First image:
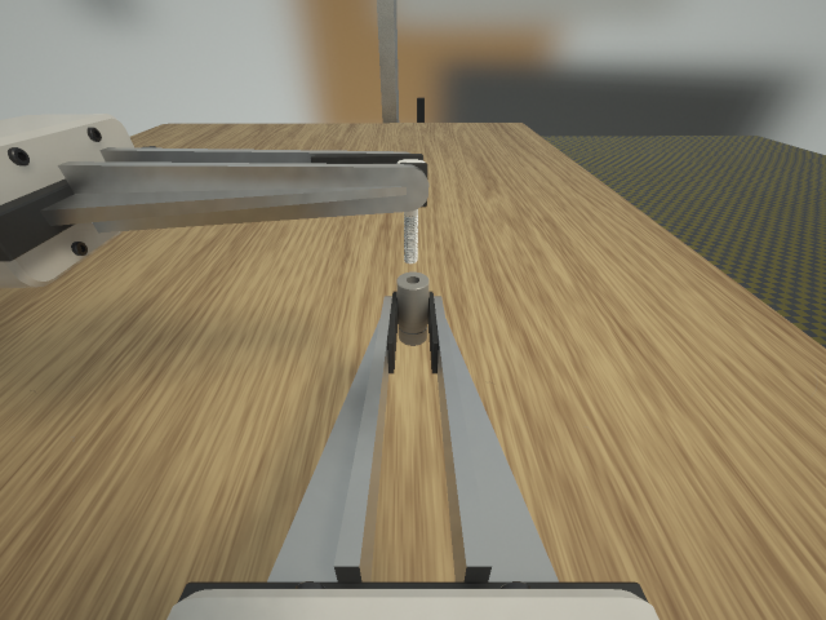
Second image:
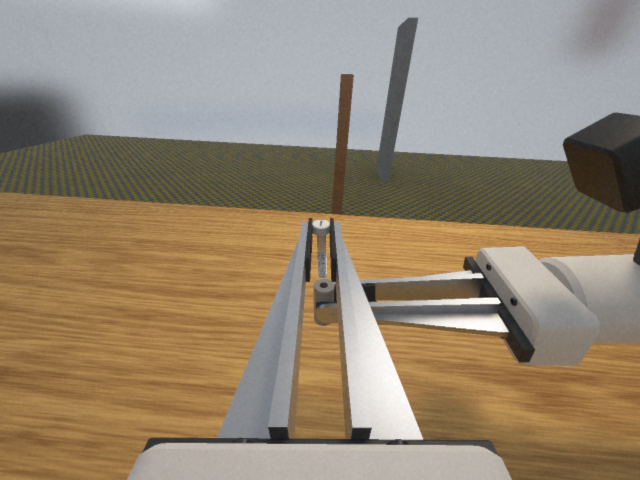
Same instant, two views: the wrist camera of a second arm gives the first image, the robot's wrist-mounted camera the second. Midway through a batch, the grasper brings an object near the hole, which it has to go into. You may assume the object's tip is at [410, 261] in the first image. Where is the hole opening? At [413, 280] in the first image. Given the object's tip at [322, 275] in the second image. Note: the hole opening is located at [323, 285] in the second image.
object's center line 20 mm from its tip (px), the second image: [321, 252]
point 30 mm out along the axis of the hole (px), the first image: [413, 217]
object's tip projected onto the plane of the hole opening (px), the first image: [410, 278]
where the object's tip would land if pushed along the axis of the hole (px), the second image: [322, 286]
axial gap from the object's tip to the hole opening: 9 mm
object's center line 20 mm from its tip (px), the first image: [410, 217]

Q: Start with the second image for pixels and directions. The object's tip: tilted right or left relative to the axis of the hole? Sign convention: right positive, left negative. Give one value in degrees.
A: 2
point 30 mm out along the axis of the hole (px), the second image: [324, 250]
